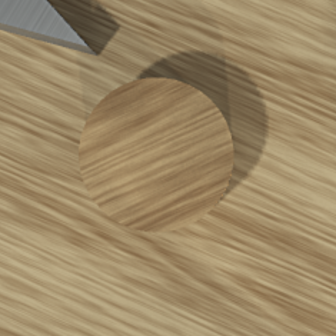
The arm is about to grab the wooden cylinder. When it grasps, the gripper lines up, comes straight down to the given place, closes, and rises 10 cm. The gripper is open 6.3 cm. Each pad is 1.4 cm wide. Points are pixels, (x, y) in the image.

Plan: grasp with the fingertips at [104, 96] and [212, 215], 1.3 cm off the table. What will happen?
It's held firmly, and lifts cleanly.
